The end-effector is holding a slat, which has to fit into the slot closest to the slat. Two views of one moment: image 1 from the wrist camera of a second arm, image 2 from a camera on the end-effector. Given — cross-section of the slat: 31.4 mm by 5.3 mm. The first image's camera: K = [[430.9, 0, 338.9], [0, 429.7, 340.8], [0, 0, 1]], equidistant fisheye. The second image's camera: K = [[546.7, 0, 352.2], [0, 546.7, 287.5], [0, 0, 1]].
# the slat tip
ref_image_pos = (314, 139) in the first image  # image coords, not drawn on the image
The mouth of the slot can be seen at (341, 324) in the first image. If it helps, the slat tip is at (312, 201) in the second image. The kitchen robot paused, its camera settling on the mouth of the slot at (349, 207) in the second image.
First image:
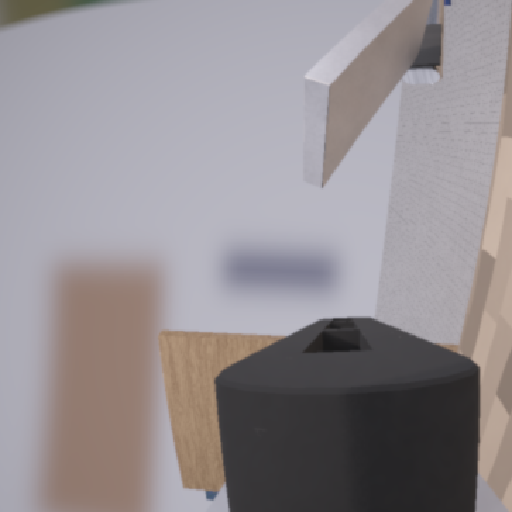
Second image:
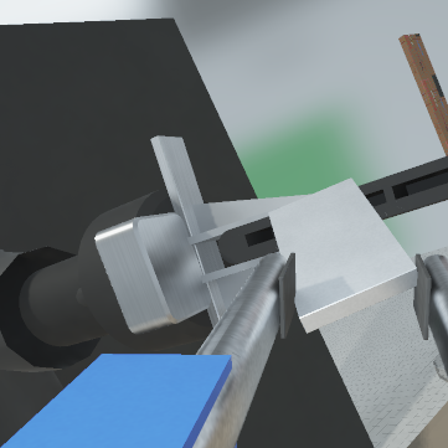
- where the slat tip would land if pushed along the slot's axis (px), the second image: (347, 198)
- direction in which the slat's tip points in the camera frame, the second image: [-0.24, -0.50, 0.83]
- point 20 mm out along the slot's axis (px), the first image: (337, 224)
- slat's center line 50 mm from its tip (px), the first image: (399, 37)
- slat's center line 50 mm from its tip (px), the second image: (345, 268)
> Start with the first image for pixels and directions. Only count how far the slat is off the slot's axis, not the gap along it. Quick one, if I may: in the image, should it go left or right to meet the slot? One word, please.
right
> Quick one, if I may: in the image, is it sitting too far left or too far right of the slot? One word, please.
left
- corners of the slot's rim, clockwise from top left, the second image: (314, 211), (383, 189), (386, 202), (318, 224)
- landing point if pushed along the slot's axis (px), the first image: (321, 325)
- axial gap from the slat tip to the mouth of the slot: 38.7 mm
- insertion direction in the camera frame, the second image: [0.30, -0.18, 0.93]
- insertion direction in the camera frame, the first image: [0.04, 1.00, 0.08]
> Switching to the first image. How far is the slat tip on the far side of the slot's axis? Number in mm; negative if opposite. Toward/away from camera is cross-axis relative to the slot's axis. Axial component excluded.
0.1
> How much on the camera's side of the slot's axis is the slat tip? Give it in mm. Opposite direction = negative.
-0.1
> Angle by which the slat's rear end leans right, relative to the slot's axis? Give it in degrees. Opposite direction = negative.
29
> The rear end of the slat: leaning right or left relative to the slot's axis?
right
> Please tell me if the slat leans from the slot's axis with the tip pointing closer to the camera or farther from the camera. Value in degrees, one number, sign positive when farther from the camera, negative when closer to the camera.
-25
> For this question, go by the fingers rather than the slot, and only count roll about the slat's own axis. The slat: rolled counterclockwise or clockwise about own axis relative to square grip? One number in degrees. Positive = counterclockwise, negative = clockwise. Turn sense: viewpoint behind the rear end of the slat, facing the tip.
19
